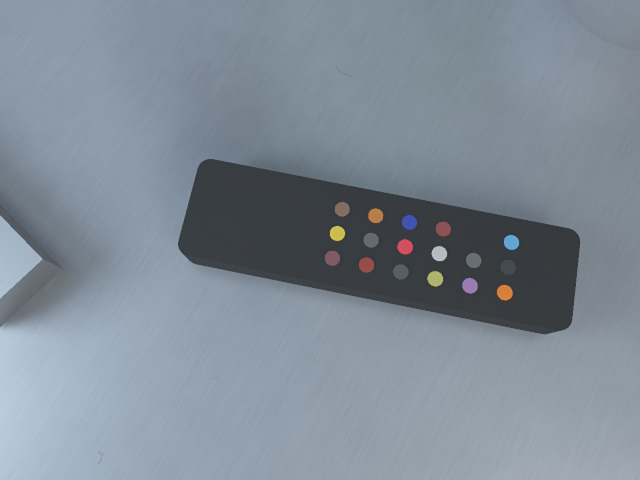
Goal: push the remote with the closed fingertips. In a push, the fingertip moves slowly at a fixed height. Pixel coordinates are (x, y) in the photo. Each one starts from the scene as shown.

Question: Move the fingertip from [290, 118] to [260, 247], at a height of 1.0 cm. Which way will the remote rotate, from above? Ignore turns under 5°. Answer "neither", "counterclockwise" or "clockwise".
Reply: counterclockwise

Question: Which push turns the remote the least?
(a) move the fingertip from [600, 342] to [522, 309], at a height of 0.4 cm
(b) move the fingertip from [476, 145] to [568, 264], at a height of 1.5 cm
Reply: (a)

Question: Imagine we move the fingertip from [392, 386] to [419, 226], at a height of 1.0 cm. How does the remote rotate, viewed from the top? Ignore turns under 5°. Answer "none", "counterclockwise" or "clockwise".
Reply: counterclockwise

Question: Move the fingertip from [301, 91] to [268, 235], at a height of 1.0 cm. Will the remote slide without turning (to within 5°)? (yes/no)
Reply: no

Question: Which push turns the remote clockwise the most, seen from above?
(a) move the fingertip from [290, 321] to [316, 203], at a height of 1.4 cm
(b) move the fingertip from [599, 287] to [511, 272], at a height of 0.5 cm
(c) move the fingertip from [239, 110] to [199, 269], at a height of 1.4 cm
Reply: (a)

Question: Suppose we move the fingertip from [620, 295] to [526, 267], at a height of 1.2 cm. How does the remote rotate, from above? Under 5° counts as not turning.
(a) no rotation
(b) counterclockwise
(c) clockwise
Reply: a
